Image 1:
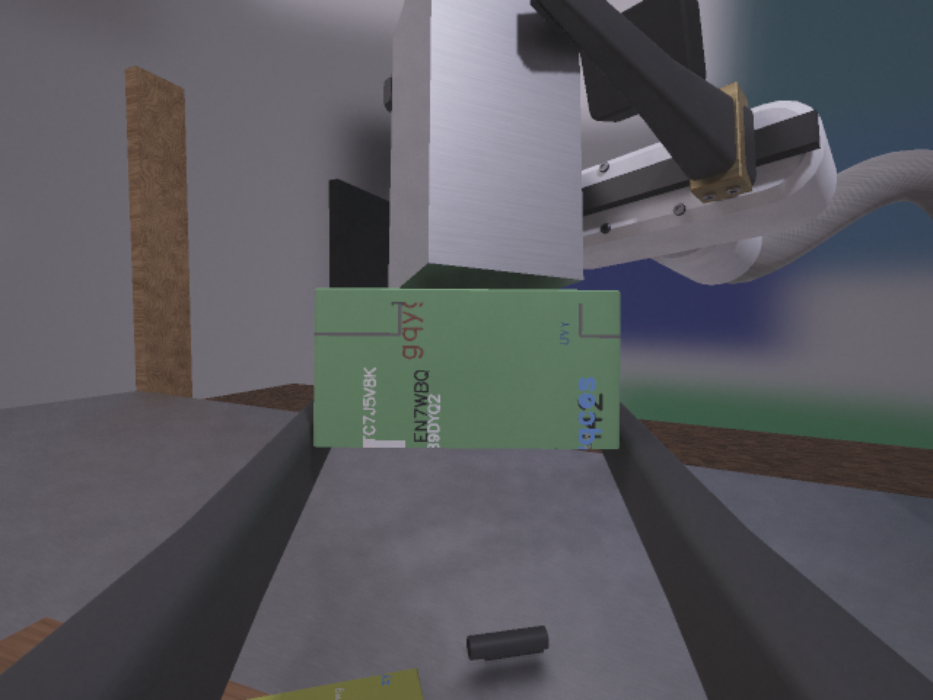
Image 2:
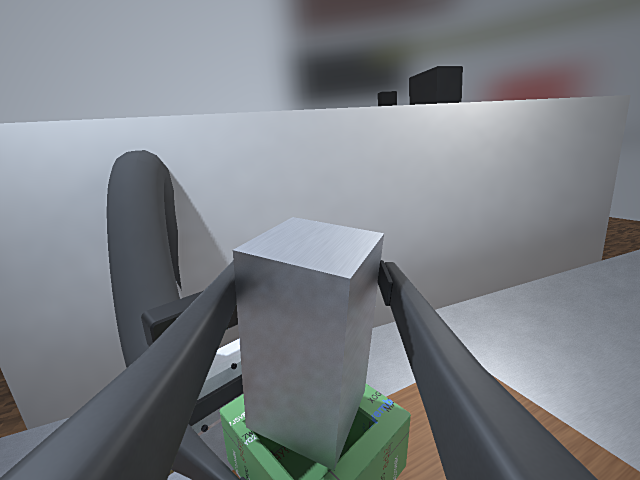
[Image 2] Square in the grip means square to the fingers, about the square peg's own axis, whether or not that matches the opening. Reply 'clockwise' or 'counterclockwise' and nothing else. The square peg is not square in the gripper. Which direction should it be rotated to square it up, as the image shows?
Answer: counterclockwise

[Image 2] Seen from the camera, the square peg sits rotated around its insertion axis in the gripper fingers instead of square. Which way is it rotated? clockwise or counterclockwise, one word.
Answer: clockwise

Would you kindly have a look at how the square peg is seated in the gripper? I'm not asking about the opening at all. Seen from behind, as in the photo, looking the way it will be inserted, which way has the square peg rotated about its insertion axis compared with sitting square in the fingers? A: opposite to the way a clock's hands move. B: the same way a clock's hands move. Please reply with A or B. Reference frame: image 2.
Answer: B

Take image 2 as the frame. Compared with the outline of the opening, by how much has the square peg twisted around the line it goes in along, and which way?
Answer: Anticlockwise, 22°.

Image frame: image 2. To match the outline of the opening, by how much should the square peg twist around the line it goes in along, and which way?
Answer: Clockwise, 22°.

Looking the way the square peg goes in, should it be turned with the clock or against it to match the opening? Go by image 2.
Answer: With it

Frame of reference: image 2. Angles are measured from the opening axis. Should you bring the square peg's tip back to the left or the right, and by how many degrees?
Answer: The right, 3°

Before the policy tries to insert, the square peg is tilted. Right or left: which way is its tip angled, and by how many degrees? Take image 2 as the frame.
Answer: Left, 3 degrees

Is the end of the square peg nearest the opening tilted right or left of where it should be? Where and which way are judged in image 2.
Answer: left

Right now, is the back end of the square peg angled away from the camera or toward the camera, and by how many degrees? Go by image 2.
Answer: Toward the camera, 4 degrees

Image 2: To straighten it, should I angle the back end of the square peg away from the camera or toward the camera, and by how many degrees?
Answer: Away from the camera, 4 degrees

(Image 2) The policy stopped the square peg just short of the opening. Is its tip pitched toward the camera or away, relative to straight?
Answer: Its tip is pitched away from the camera.

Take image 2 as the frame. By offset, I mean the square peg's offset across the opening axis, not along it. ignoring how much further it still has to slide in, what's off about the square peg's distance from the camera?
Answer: it's too far

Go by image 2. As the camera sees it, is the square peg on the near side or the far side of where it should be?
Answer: the far side

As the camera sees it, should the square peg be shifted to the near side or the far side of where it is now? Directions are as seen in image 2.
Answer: the near side
